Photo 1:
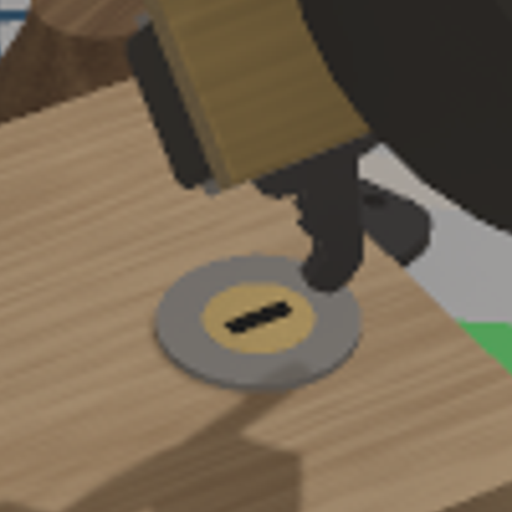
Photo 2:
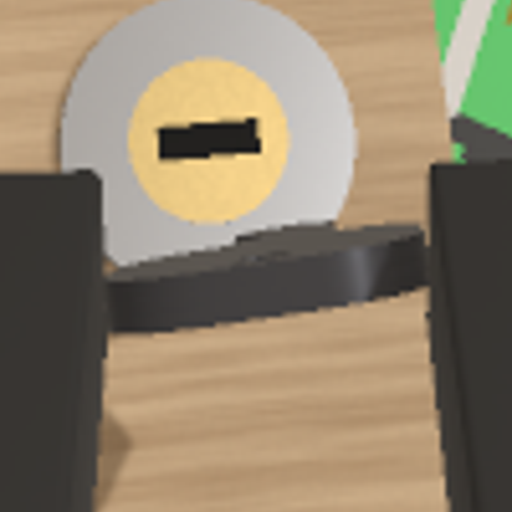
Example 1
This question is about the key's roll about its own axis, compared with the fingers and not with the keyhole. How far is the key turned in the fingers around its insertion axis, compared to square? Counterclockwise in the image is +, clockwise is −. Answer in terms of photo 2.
7°
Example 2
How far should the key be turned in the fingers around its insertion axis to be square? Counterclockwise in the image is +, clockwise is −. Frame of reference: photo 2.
-7°
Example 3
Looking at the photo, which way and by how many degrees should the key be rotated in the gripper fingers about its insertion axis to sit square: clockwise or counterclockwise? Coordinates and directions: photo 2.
clockwise, 7°
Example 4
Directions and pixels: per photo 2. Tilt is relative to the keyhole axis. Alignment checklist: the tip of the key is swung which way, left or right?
right
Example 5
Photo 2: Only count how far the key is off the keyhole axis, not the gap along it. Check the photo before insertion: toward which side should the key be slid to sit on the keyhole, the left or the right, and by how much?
The left, 6 mm
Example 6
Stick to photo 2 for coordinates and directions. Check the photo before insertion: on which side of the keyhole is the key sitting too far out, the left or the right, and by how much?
The right, 6 mm
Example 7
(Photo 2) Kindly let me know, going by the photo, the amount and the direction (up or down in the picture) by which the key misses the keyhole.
Down, 10 mm
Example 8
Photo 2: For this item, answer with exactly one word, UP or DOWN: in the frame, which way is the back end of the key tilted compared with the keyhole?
DOWN
